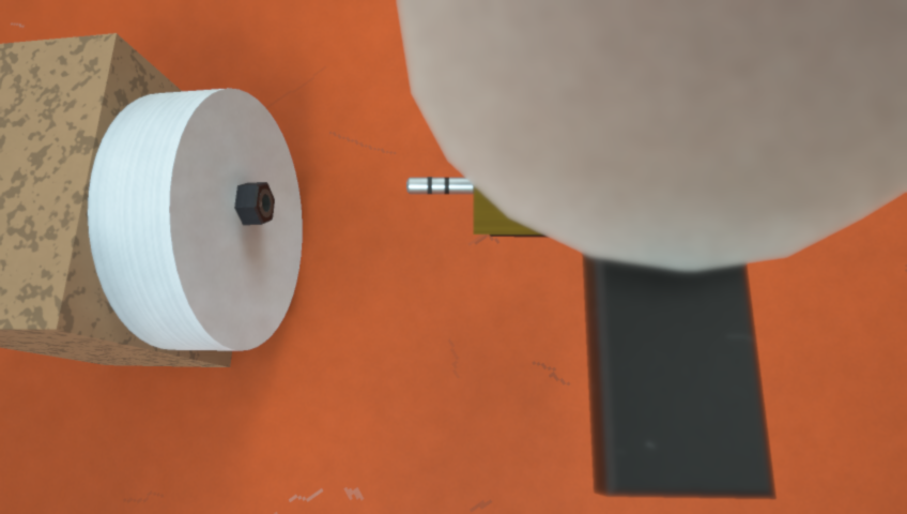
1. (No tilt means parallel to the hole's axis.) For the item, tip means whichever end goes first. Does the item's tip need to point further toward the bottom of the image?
Yes
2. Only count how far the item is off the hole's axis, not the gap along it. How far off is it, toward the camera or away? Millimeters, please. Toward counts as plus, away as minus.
+1.5 mm
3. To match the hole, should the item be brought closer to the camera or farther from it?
Farther
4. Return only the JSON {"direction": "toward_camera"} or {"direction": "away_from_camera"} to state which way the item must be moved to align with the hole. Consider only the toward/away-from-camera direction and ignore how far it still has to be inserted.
{"direction": "away_from_camera"}
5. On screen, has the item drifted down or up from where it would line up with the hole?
Up
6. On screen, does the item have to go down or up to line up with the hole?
Down
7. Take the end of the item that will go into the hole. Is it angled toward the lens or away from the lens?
Toward the lens
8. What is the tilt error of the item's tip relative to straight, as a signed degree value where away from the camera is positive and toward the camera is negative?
-9°
